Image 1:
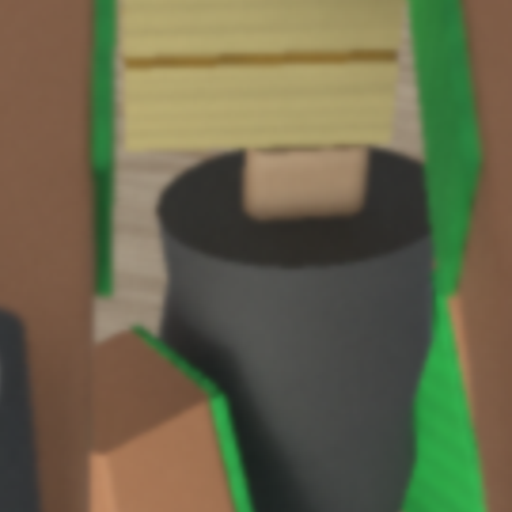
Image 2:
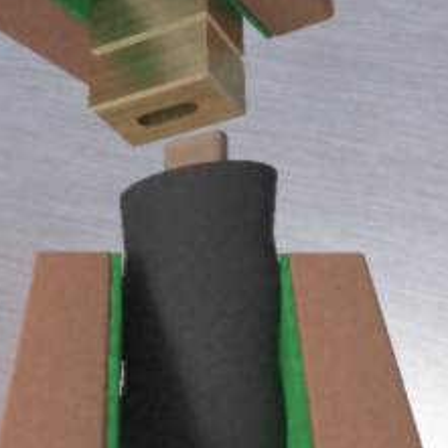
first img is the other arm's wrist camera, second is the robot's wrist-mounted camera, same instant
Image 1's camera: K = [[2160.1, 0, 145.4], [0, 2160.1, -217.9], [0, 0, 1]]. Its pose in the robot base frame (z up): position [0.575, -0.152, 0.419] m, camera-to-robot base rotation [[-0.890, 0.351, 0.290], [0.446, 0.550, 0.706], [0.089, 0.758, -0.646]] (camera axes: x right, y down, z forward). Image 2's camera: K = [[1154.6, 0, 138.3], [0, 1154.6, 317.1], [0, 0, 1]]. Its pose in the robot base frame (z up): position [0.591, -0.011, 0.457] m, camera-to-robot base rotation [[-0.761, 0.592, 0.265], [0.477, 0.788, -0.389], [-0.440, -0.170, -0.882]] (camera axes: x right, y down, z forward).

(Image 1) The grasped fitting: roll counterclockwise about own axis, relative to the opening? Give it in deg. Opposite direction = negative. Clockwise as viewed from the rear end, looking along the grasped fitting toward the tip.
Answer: -2

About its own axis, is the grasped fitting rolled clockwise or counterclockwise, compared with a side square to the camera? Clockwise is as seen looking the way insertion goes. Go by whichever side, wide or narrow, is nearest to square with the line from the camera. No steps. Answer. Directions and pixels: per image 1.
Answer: Clockwise

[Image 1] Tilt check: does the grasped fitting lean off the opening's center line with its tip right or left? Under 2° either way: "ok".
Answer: ok

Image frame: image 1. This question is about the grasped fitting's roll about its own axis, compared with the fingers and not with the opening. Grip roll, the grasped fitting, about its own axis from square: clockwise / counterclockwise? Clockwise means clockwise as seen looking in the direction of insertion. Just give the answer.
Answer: Counterclockwise

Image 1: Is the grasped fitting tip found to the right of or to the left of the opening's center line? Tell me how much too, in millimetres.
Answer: Right, 2.9 mm

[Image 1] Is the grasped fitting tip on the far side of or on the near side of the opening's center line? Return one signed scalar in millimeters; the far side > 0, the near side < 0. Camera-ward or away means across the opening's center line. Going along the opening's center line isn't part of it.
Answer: 0.3
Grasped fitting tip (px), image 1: [308, 137]
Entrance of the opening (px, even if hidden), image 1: [251, 88]
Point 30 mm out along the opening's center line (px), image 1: [237, 443]
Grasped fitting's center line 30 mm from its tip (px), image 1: [285, 479]
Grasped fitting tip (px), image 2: [195, 140]
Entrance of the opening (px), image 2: [167, 114]
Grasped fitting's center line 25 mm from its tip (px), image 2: [200, 398]
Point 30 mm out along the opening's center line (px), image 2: [169, 418]
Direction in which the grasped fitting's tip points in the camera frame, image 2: [0.00, -0.93, 0.38]
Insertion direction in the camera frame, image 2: [0.00, -0.93, 0.38]
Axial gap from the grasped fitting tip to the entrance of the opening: 3.7 mm
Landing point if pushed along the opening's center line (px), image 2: [195, 106]
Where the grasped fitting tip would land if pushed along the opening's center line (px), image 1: [311, 87]
